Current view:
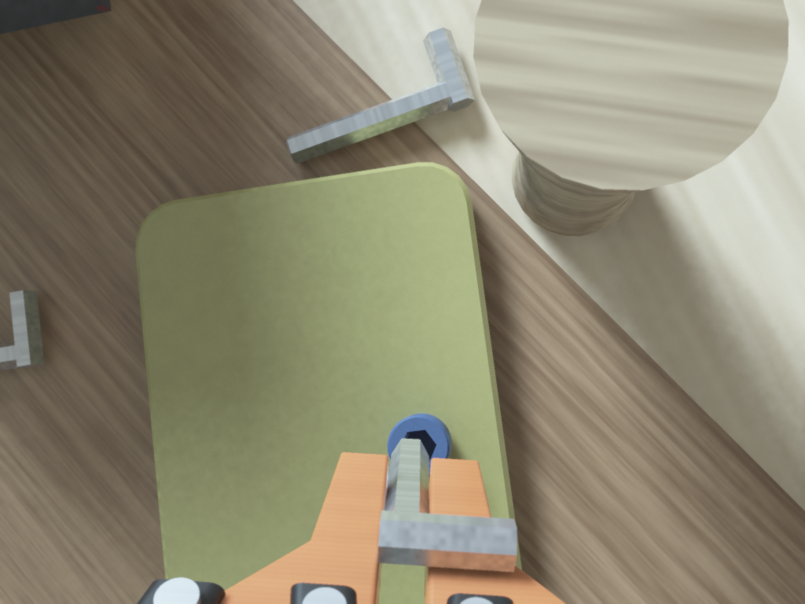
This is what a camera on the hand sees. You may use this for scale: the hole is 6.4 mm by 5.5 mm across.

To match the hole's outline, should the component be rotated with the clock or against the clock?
against

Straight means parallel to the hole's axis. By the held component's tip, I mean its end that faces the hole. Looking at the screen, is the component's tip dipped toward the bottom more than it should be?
No

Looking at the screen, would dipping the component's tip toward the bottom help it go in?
Yes

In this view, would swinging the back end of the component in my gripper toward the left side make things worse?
No

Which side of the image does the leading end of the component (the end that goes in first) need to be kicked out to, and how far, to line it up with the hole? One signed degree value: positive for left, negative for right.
-4.9°
